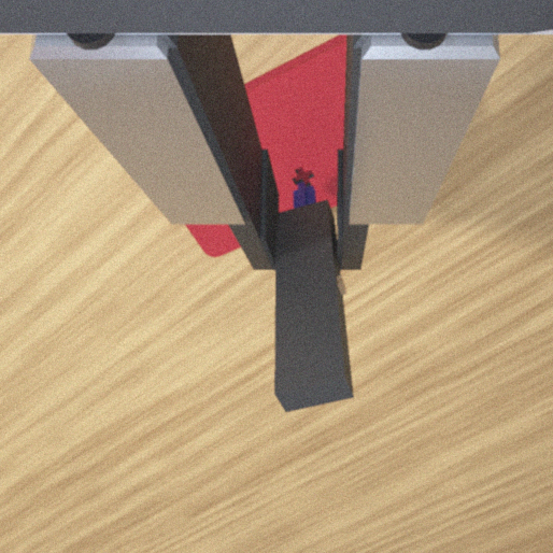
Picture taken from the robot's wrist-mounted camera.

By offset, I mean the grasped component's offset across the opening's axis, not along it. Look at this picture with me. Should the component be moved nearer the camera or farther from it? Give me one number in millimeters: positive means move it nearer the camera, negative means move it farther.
+1.0 mm
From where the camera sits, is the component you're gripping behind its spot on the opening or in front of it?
Behind
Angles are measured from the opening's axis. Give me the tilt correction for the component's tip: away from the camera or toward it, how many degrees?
Away from the camera, 10°
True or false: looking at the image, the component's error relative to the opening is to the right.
True
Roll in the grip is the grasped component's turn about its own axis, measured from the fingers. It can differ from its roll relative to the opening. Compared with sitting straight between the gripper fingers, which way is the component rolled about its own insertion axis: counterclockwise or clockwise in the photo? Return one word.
counterclockwise
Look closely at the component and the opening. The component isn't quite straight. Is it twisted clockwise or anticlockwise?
clockwise
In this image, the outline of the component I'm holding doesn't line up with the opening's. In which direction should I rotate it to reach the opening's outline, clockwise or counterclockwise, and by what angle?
Counterclockwise, 10°.
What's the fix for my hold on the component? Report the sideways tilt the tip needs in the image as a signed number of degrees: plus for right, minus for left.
7°
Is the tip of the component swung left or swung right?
It's swung left.
